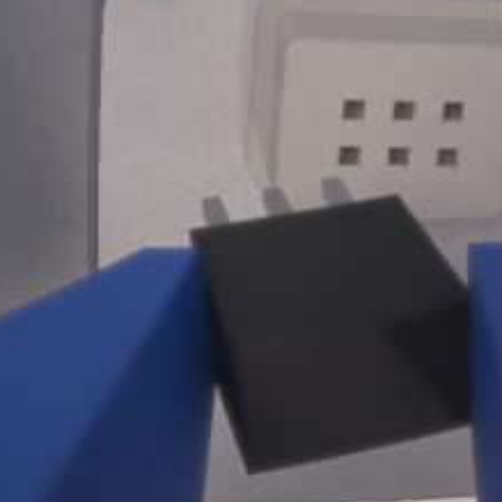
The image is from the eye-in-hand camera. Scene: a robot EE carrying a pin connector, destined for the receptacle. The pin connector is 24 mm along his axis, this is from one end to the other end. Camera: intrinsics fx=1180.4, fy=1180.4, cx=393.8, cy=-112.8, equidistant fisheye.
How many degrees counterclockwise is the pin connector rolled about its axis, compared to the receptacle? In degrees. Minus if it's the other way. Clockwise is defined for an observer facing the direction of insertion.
8
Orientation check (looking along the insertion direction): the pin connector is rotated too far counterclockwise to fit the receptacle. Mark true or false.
True
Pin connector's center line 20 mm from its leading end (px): [342, 356]
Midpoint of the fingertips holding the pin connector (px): [337, 317]
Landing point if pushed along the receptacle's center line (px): [254, 130]
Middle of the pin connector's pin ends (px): [273, 222]
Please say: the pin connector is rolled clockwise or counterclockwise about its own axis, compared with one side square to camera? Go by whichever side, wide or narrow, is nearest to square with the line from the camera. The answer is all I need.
Clockwise
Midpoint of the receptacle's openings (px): [401, 135]
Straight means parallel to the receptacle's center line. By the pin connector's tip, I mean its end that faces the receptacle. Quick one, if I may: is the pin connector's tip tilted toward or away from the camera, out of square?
Toward
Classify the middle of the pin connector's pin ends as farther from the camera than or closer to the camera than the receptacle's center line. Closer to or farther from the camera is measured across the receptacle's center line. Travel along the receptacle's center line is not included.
Closer
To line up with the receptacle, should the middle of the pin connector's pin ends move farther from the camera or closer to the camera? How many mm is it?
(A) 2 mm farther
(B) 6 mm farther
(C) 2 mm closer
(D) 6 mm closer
B
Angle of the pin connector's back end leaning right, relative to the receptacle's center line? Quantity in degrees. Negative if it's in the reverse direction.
7
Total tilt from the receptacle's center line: 8 degrees
